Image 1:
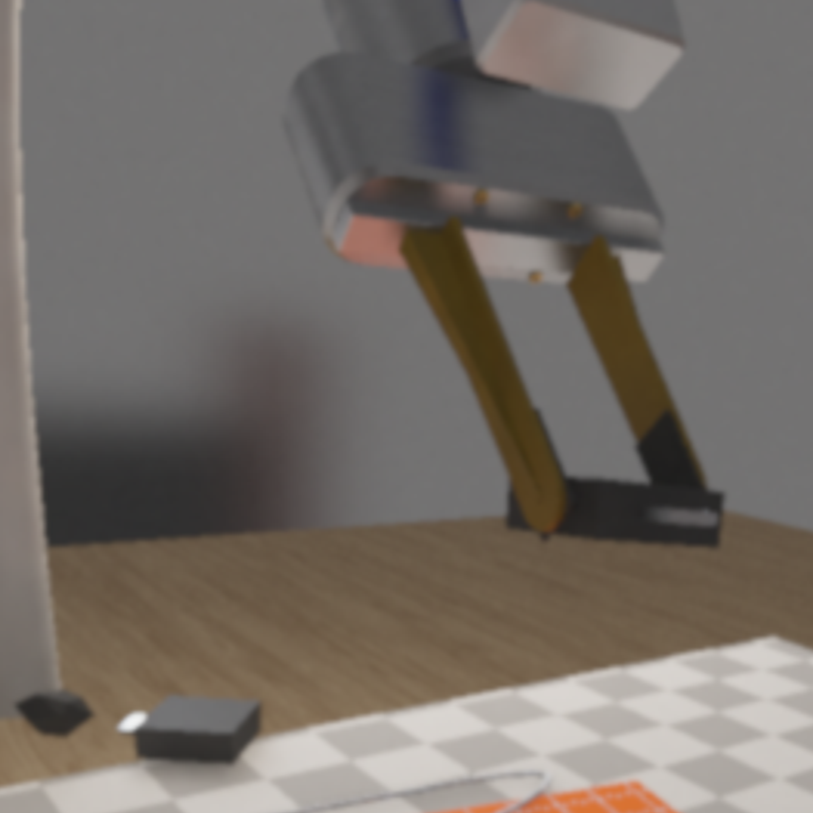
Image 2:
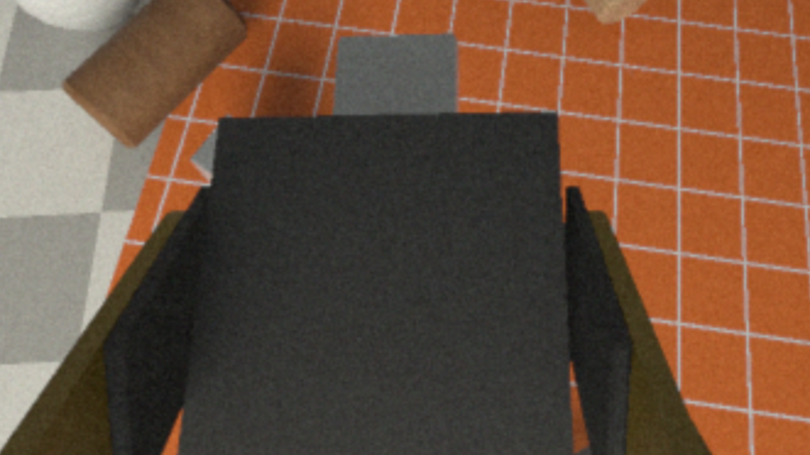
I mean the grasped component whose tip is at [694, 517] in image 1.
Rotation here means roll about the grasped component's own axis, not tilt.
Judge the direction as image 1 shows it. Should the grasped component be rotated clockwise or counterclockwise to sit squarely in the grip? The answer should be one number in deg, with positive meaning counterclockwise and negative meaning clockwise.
7

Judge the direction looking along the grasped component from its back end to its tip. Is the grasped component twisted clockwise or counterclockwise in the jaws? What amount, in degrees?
7° counterclockwise
